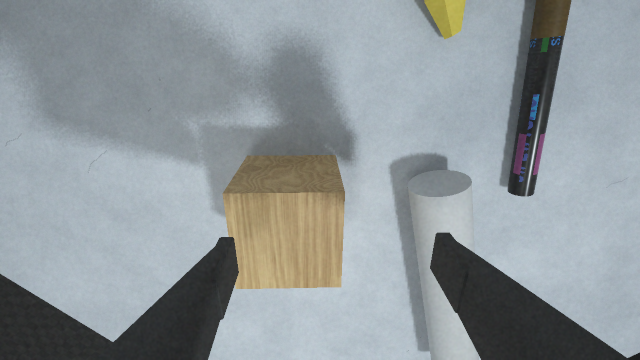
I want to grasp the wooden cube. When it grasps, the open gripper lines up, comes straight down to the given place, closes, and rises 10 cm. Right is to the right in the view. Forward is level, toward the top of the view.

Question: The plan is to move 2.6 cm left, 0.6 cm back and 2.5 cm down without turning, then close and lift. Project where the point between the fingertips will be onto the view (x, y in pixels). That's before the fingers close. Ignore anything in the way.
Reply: (285, 234)

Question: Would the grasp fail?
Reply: No.
